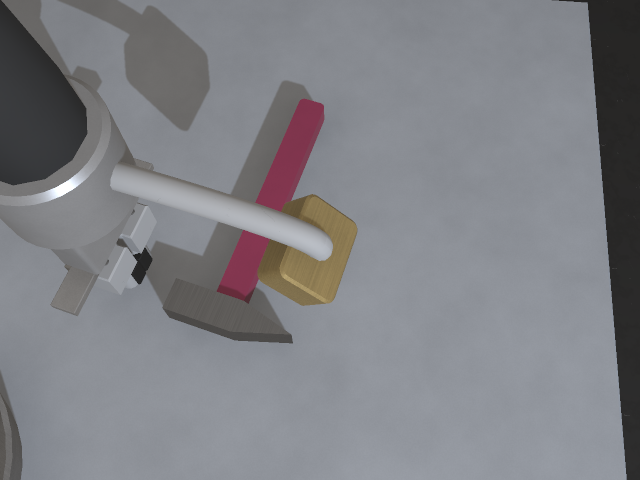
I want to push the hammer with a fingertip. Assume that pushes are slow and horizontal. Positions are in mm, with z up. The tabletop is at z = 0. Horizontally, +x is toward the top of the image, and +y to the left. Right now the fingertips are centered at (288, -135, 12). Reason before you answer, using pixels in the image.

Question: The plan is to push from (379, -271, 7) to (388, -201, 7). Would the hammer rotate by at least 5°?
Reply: Center of mass: (226, 300)
Path: (334, 150) to (238, 140)
Looking along the push, its line passes 122 mm right of the center of mass.
Pushing on the right turns it counterclockwise.
Answer: Yes
